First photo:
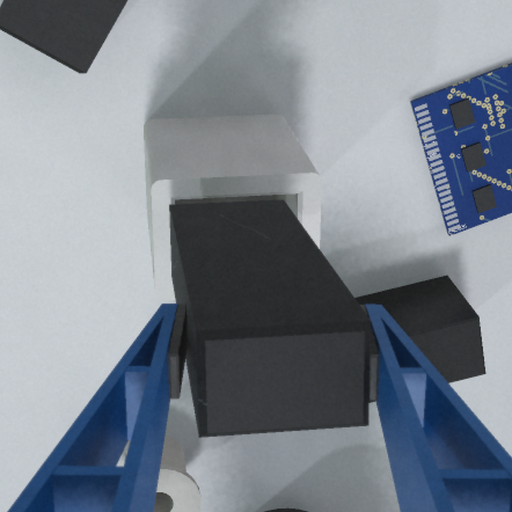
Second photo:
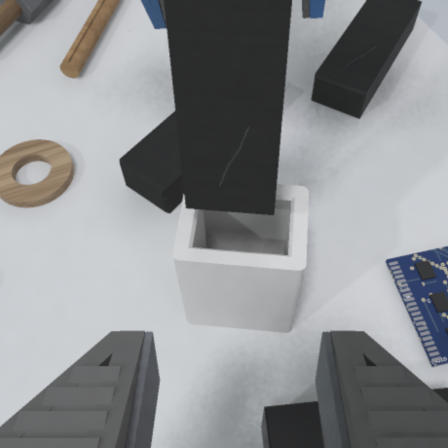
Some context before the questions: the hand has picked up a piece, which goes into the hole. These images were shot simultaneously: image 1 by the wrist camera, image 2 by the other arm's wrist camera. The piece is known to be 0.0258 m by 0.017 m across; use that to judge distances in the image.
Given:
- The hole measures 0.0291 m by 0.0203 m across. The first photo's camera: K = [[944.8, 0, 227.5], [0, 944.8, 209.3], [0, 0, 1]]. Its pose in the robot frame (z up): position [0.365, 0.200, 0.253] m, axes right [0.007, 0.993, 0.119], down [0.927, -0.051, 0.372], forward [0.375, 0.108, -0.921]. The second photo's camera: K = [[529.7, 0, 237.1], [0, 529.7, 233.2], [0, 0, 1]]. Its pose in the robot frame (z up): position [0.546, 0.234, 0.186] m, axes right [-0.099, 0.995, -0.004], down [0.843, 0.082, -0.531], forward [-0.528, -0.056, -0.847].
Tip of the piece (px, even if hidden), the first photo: (226, 237)
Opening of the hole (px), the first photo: (237, 238)
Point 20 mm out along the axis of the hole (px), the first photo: (249, 274)
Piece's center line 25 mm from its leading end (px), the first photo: (240, 270)
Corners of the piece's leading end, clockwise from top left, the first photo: (174, 208), (277, 203), (278, 265), (176, 270)
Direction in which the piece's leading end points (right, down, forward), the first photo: [-0.11, -0.24, 0.96]
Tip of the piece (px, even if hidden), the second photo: (232, 193)
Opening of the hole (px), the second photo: (243, 221)
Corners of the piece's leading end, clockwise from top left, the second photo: (198, 174), (273, 179), (270, 214), (190, 208)
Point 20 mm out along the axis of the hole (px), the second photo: (243, 181)
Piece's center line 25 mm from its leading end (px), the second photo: (232, 127)
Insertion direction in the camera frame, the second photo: [0.00, 0.53, 0.85]
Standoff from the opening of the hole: 8.4 mm
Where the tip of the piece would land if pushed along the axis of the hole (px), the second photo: (233, 209)
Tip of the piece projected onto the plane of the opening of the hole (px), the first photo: (222, 222)
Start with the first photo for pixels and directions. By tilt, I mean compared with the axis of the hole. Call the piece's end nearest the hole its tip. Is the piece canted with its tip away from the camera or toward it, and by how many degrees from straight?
Tip away from the camera, 8°
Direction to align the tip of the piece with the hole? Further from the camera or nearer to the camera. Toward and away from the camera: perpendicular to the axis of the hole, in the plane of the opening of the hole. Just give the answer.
Further
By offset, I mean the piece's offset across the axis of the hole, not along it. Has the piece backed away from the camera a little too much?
No
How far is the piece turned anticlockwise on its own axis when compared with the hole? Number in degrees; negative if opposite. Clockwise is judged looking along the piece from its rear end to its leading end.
0
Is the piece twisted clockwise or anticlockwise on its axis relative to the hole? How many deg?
0 deg
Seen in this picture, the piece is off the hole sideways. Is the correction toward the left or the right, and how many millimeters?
Toward the right, 2.3 mm
